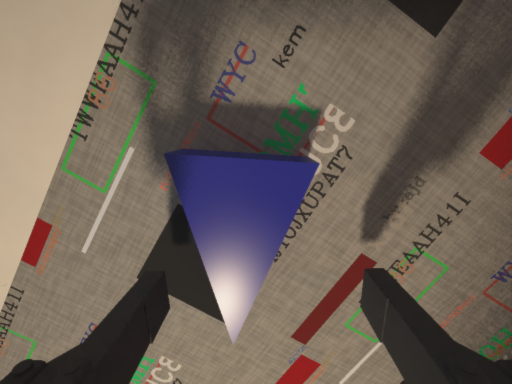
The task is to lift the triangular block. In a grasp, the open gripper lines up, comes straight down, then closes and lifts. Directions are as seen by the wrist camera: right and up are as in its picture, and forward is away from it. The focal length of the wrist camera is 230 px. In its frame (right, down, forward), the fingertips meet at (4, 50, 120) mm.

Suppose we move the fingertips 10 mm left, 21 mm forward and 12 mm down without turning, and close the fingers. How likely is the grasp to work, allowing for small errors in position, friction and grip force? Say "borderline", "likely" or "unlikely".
likely
